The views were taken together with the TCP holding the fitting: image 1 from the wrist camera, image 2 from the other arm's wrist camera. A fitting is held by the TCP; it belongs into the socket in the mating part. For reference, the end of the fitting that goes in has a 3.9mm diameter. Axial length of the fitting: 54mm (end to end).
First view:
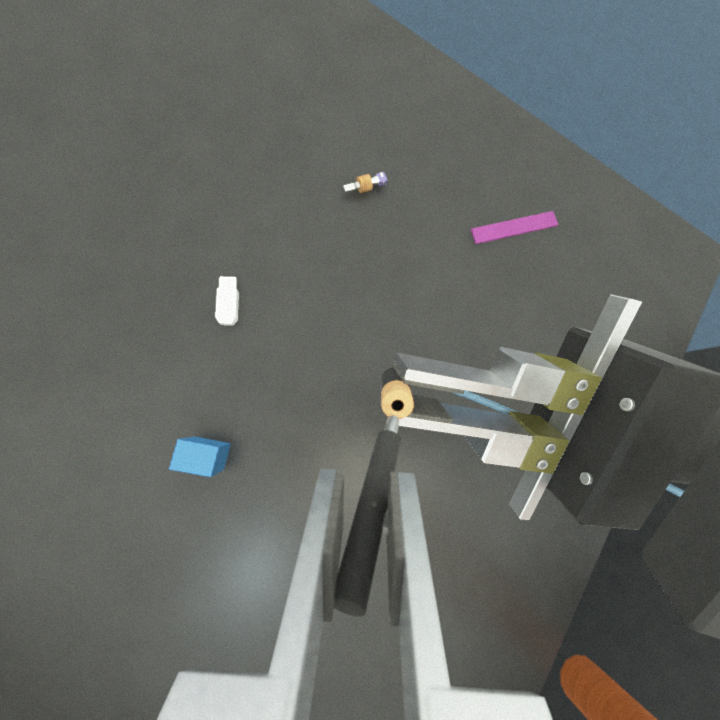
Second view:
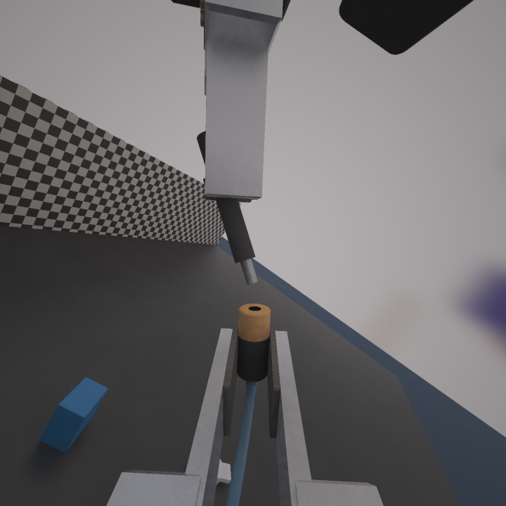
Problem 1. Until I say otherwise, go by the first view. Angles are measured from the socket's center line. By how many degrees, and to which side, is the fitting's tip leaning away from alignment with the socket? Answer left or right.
14 degrees, right
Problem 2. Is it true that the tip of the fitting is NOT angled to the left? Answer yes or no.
yes
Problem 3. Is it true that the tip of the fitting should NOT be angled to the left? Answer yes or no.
no
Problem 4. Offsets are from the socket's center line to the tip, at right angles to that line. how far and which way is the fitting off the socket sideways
2 mm left
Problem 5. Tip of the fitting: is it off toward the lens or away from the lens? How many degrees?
Toward the lens, 16°
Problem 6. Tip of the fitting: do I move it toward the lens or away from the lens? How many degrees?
Away from the lens, 16°
